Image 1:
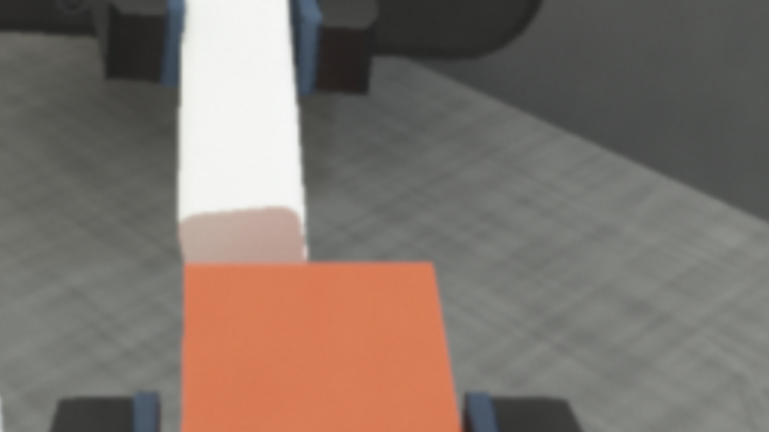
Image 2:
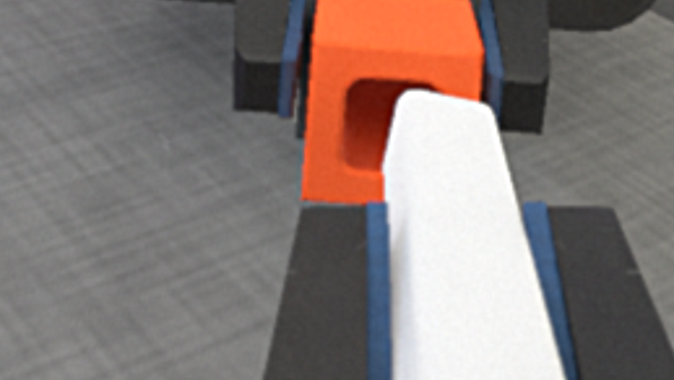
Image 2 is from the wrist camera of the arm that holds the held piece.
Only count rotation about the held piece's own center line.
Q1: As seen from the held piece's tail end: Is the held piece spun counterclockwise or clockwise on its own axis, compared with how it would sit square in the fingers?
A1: Clockwise

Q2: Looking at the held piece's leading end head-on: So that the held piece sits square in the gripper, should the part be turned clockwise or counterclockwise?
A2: Clockwise

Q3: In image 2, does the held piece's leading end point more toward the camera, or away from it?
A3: Away

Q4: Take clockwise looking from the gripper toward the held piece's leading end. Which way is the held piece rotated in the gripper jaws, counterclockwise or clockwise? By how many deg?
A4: 12° clockwise

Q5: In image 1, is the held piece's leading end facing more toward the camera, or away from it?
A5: Toward
